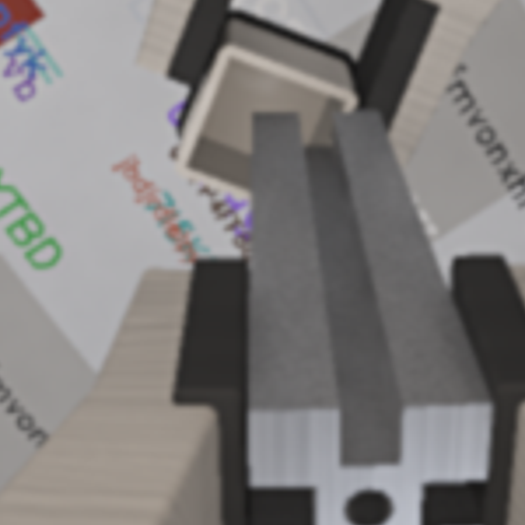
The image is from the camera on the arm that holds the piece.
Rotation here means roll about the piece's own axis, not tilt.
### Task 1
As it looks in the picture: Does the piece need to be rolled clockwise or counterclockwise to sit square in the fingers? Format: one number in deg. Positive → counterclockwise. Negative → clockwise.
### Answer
0
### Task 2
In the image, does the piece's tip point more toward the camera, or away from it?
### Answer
Away
